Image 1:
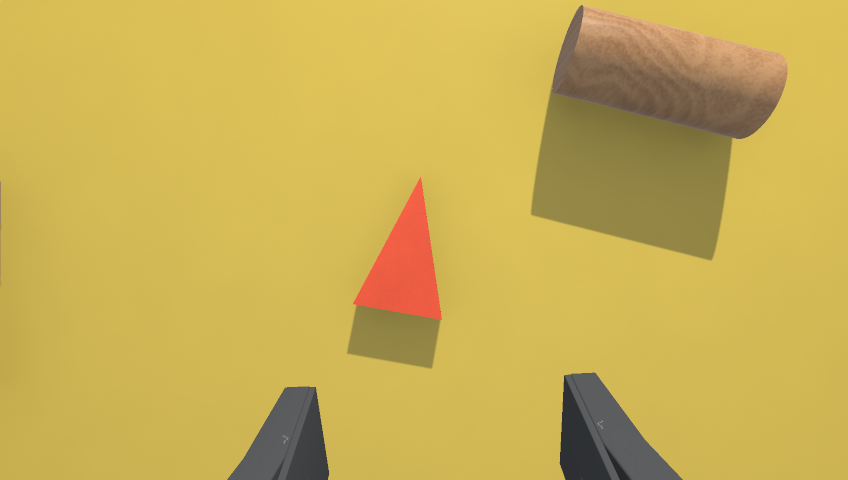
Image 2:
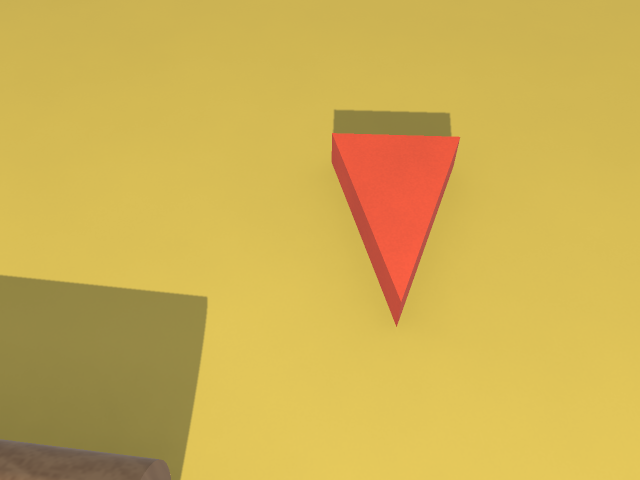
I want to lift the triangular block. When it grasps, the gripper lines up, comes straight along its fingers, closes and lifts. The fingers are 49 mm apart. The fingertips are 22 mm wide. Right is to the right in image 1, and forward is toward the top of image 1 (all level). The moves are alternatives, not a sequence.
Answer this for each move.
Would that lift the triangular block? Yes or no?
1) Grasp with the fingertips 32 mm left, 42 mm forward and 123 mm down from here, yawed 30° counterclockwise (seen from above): No
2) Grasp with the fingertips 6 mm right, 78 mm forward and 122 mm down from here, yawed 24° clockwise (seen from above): No
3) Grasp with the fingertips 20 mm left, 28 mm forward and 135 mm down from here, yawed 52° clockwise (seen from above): No
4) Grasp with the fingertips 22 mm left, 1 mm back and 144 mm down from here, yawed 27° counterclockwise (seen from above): No
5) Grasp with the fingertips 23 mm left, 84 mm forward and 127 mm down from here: No
